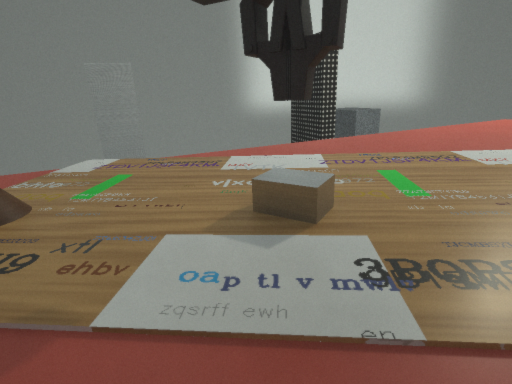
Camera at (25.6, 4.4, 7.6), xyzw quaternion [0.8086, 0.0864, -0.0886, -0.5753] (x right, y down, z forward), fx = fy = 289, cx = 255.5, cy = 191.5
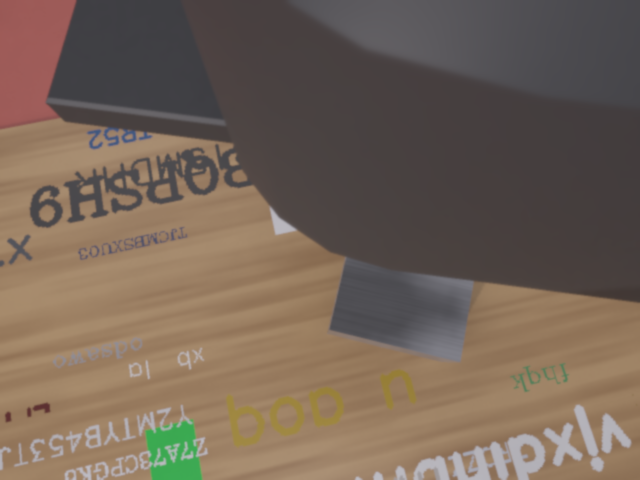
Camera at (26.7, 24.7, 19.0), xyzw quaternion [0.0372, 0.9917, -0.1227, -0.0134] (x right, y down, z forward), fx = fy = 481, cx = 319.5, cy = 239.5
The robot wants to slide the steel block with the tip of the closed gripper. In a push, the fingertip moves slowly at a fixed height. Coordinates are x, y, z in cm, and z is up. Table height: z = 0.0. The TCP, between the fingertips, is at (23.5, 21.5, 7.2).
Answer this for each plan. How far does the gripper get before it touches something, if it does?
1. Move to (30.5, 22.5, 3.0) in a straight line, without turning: All the way
